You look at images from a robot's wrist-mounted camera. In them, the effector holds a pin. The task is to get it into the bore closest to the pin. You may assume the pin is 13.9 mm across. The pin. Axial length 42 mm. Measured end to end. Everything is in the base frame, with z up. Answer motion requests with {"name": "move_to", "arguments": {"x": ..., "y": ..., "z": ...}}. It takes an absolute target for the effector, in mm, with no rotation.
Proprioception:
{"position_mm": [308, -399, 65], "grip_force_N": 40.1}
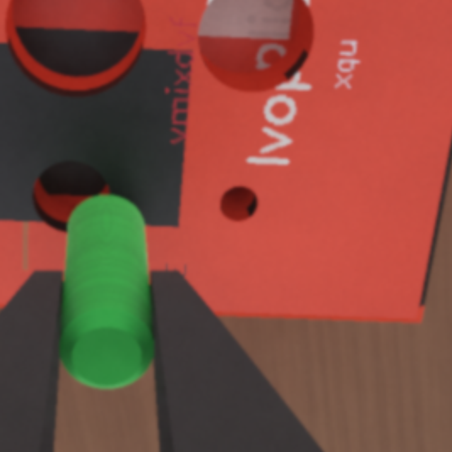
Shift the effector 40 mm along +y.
{"name": "move_to", "arguments": {"x": 308, "y": -359, "z": 65}}
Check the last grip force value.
40.1 N
